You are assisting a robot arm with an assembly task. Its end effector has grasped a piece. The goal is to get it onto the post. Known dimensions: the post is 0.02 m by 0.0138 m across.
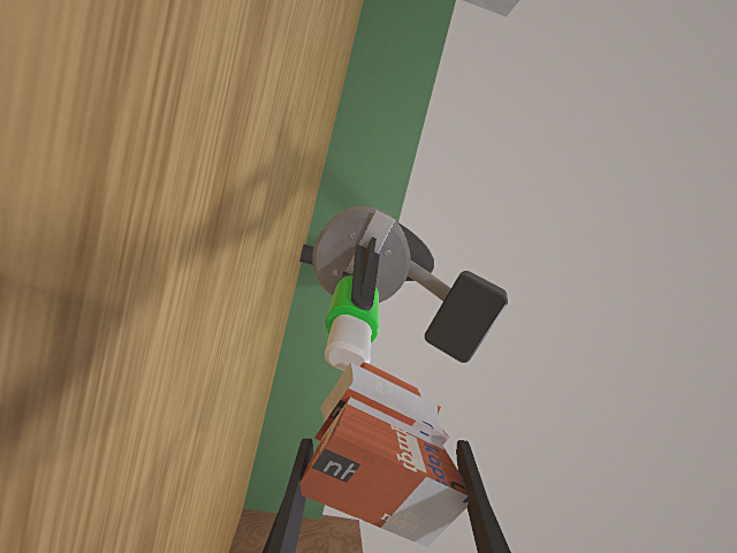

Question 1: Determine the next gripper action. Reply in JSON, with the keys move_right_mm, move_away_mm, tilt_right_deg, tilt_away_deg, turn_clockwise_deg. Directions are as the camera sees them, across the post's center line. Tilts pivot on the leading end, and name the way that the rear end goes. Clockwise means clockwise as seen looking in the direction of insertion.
{"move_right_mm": -14.3, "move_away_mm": -6.6, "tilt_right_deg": -2, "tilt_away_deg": 2, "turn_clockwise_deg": -4}
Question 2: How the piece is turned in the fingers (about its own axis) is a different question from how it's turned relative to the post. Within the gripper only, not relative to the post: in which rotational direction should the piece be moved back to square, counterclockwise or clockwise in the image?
Counterclockwise
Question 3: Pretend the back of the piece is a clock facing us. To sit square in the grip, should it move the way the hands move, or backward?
It should move backward, 31.9°.
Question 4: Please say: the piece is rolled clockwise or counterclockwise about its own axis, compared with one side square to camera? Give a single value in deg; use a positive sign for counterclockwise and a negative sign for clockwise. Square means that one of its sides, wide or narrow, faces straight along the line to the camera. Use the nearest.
-33.2
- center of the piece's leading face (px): [379, 393]
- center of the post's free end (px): [346, 360]
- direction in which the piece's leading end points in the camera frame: [0.02, -0.35, 0.94]
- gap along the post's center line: 10.9 mm
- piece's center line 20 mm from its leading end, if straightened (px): [379, 433]
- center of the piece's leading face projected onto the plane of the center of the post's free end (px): [379, 376]
